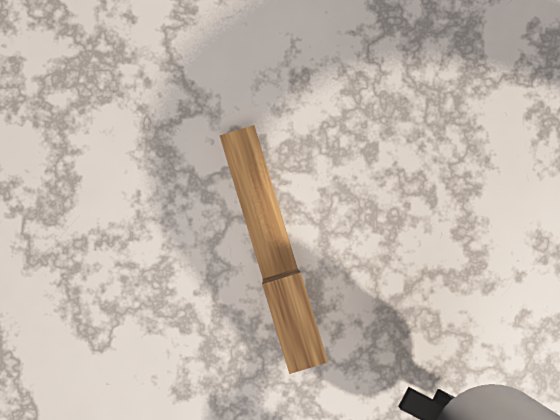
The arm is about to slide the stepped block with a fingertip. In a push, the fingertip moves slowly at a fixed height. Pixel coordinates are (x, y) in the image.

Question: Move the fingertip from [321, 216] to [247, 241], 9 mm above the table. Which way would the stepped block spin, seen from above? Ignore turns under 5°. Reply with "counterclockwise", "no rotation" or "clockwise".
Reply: counterclockwise

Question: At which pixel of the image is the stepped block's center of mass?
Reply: [282, 281]

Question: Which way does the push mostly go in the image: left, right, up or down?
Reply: left
